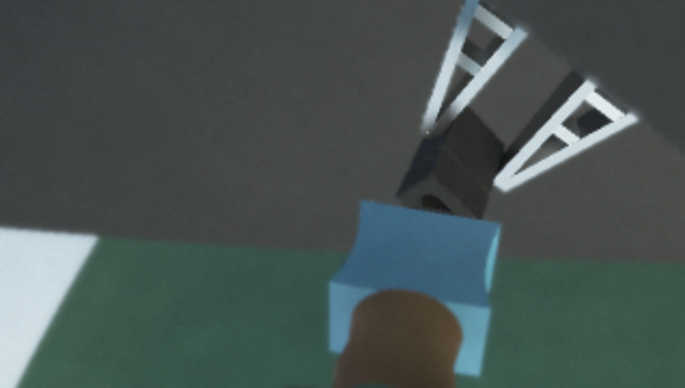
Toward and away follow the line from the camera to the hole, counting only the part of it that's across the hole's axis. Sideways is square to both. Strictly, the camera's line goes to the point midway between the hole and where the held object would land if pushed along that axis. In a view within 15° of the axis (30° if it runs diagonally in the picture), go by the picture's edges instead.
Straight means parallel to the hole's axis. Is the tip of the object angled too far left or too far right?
Too far left
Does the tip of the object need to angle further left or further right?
Further right
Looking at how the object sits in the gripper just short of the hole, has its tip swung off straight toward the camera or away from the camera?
Its tip has swung 7.2° away from the camera.
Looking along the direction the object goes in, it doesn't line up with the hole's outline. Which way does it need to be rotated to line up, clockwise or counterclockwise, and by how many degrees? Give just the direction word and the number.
clockwise 41.1
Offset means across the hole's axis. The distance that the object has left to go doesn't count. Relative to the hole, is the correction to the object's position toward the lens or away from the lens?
Away from the lens
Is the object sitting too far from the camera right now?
No
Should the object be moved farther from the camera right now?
Yes
